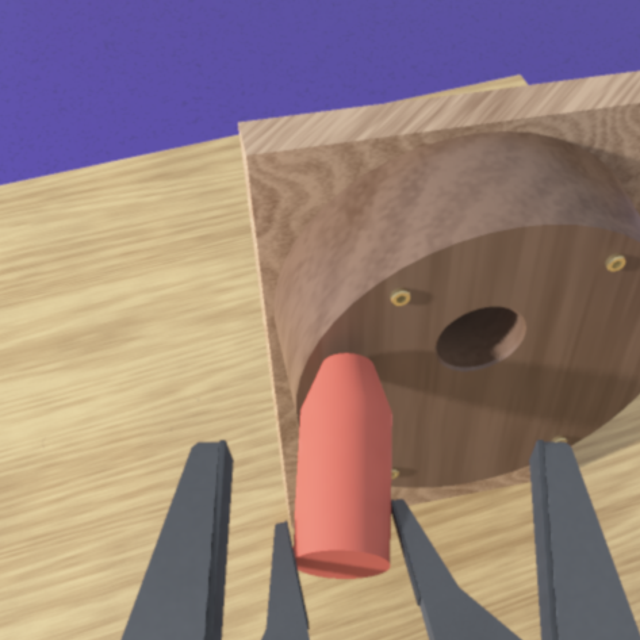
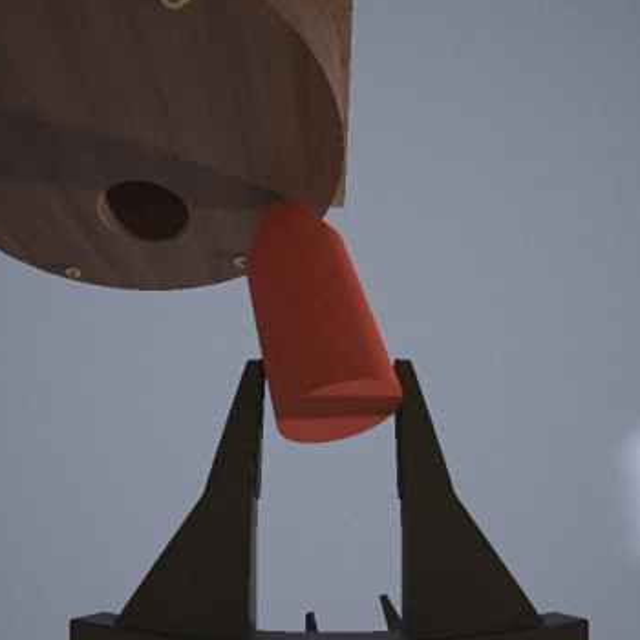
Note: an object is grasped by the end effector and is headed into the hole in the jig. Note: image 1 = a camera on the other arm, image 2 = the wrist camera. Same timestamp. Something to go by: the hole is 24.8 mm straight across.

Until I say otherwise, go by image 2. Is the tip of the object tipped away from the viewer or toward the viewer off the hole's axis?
Away

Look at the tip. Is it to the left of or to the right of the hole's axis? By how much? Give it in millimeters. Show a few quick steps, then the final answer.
Tip at (284, 222), hole at (143, 214)
Gap along the axis ≈ 3.4 mm
Pushed straight in, it lands at (285, 211)
Its miss has a component of 140.4 px to the right
Scale that way ≈ 3.8 px/mm
Offset = 140.4 / 3.8 = 36.9 mm
So: 36.9 mm right

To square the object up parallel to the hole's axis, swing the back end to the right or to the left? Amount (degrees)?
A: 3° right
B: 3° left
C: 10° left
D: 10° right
C
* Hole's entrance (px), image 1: (480, 340)
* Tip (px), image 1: (348, 366)
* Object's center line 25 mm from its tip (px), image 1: (345, 452)
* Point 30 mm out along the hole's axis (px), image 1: (513, 426)
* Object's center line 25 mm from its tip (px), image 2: (305, 293)
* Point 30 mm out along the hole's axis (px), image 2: (119, 313)
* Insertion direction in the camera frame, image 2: [-0.01, -0.93, 0.37]
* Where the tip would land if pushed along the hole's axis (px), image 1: (345, 356)

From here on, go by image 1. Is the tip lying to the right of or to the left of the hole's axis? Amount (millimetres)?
36.2 mm left

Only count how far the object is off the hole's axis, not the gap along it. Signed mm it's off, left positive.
36.2 mm

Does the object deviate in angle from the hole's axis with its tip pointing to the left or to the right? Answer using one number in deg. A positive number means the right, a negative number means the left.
16

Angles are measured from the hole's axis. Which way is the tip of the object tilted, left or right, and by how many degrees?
Right, 16 degrees
